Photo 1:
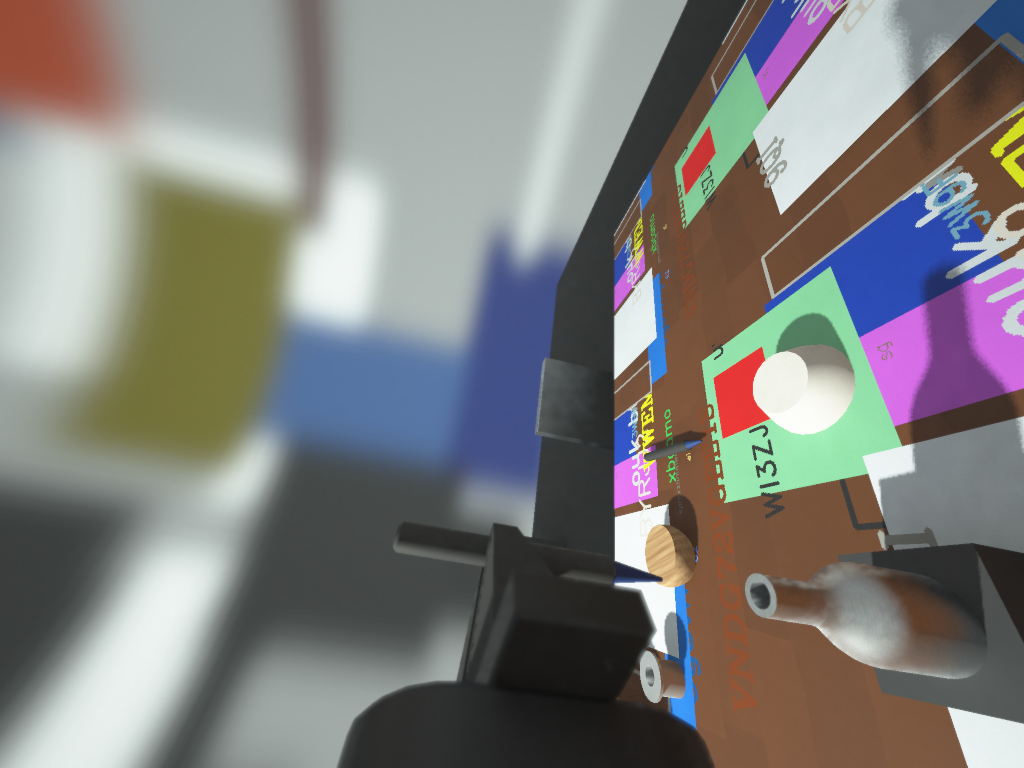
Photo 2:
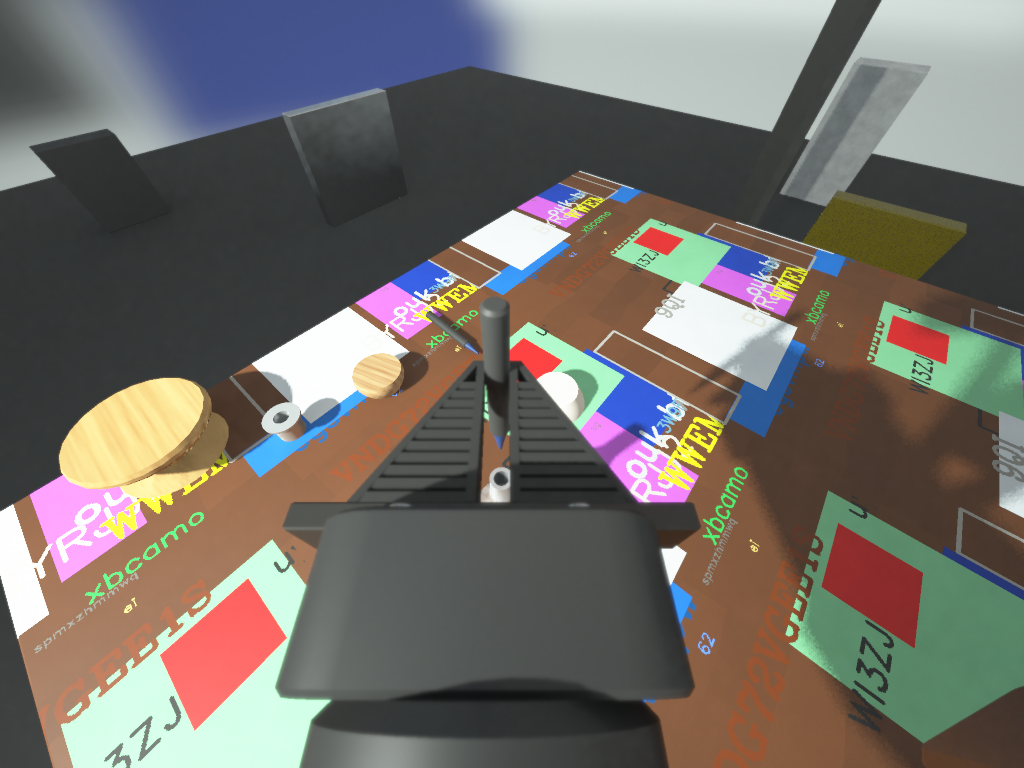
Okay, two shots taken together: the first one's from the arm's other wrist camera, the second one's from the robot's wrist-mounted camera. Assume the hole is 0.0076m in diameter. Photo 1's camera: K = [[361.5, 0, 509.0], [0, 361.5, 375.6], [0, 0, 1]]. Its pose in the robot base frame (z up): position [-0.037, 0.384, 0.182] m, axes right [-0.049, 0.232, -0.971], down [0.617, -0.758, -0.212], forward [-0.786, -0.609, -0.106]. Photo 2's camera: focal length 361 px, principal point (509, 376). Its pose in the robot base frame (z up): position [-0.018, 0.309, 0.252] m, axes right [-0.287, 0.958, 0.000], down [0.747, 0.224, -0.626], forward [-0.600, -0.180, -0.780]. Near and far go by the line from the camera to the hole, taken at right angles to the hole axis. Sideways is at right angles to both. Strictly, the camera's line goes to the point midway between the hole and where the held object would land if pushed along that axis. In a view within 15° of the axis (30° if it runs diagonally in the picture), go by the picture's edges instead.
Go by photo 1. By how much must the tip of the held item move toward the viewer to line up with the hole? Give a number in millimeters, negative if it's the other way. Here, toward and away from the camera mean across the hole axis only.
-1
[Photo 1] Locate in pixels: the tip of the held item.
(661, 579)
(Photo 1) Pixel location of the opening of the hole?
(760, 594)
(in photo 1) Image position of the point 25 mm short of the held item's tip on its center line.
(580, 566)
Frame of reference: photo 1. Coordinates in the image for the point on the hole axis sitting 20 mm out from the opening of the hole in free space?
(699, 584)
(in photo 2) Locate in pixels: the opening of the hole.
(501, 478)
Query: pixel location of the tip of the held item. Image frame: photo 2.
(500, 448)
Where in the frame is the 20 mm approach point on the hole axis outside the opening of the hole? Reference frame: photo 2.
(500, 460)
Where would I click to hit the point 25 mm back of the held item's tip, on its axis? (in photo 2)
(499, 415)
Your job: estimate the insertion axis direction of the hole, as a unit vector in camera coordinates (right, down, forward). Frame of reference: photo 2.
[0.00, 0.63, 0.78]
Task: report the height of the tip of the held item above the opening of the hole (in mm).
33
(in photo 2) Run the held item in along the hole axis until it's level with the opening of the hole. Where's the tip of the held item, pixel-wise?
(501, 479)
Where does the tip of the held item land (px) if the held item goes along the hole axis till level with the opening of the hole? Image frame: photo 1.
(761, 596)
